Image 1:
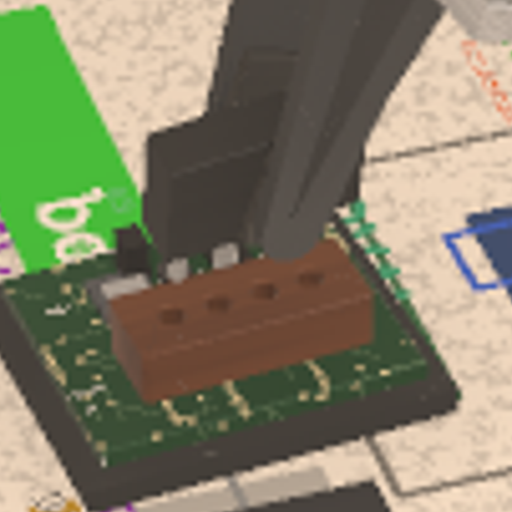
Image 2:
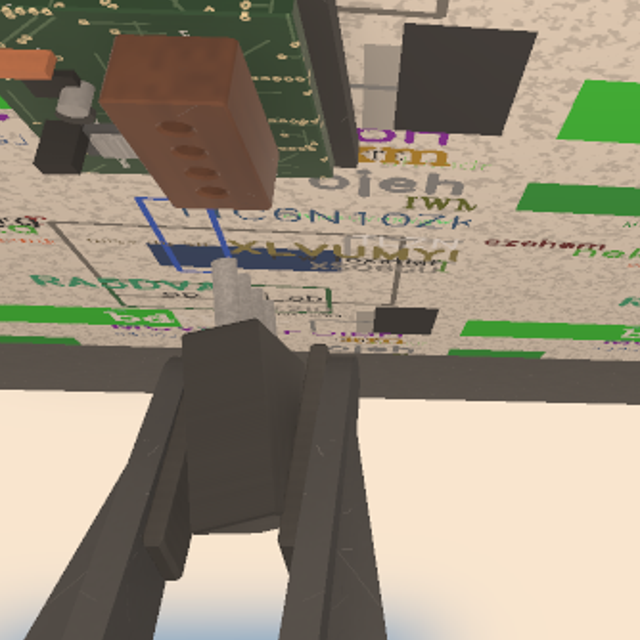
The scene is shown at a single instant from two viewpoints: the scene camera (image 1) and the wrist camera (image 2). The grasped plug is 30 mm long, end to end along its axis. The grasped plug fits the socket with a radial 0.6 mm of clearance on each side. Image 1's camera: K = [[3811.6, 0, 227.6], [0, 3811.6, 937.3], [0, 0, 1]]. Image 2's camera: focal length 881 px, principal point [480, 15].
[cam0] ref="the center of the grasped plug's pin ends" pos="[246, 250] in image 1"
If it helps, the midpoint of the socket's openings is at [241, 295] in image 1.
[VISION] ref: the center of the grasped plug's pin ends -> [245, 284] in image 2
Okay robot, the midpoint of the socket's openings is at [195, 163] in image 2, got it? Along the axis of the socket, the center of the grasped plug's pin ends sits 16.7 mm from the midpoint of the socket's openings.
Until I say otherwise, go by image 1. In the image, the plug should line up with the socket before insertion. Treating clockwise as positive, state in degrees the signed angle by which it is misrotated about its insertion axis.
-3°
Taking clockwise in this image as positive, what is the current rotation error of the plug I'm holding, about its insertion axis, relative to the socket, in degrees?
-3°
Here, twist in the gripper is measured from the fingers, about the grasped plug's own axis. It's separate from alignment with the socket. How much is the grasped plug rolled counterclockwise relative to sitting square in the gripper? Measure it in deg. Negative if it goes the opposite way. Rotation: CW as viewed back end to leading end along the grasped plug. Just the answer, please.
0
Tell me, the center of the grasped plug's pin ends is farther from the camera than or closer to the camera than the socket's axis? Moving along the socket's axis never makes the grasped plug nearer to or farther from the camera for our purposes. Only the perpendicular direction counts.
closer
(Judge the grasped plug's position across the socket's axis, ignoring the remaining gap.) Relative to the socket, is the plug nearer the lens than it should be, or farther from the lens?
Nearer
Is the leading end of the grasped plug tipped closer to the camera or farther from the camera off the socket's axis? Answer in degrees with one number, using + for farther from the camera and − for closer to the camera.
12
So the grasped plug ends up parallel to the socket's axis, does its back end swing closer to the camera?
no
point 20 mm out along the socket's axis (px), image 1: [239, 196]
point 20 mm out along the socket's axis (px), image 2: [169, 302]
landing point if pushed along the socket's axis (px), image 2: [261, 171]
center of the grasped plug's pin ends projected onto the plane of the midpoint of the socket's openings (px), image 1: [247, 333]
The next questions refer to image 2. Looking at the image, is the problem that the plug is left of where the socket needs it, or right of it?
It's right of it.
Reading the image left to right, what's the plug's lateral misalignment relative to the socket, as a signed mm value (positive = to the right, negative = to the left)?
+9.5 mm
